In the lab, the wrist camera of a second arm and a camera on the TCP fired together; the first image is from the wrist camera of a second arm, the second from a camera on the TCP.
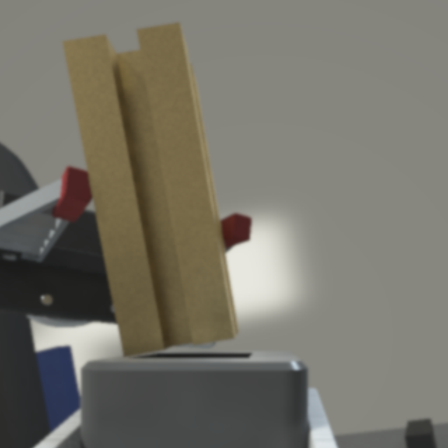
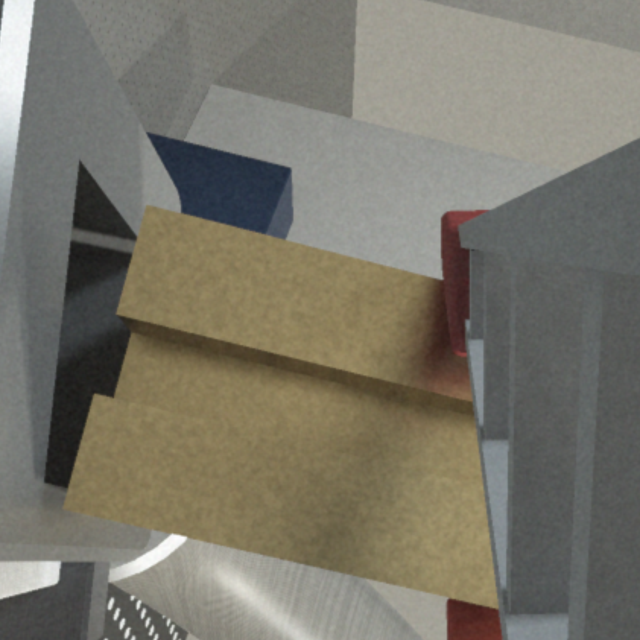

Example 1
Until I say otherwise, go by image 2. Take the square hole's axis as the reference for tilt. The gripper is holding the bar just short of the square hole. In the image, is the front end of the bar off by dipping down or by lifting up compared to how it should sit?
up
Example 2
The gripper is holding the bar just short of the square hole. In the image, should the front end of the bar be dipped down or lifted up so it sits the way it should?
down
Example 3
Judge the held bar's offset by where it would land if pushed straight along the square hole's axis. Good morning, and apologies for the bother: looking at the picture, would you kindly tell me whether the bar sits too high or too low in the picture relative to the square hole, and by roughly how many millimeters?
Too low, by 2.8 mm
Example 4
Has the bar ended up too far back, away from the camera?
No
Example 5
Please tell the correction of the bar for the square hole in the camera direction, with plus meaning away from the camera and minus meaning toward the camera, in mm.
+2.7 mm
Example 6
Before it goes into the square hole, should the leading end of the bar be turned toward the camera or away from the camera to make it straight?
away
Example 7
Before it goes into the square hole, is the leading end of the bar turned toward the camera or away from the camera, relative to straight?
toward
